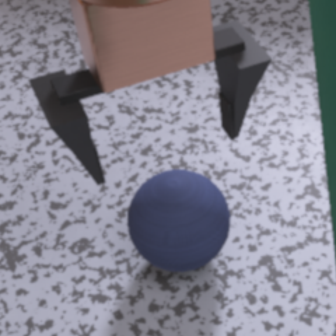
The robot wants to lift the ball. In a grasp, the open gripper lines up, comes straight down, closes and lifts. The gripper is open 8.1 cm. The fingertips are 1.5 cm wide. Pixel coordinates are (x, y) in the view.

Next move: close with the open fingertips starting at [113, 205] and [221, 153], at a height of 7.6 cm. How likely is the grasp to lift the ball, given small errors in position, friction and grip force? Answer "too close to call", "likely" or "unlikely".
unlikely
